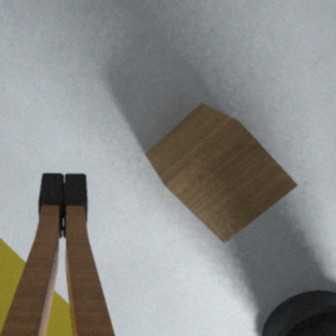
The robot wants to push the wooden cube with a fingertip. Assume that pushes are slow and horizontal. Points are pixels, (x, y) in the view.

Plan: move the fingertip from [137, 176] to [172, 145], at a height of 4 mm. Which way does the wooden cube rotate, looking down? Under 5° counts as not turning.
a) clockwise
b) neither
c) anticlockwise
a
